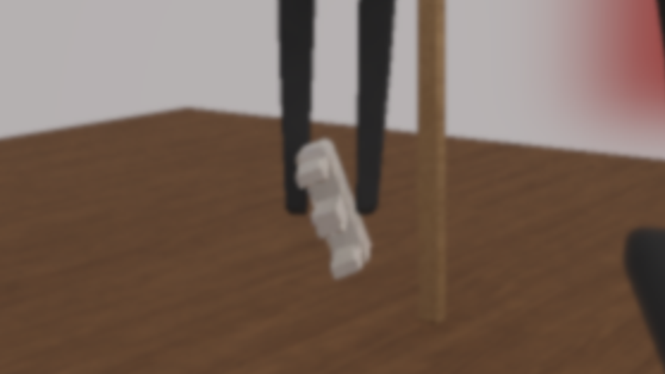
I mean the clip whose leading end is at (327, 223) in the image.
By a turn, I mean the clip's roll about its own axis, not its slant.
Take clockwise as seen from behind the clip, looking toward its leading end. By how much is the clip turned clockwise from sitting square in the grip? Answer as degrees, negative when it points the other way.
20
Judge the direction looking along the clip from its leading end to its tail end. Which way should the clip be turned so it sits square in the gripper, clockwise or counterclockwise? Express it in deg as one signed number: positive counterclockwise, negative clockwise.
-20
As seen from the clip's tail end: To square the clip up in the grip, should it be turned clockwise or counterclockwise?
Counterclockwise
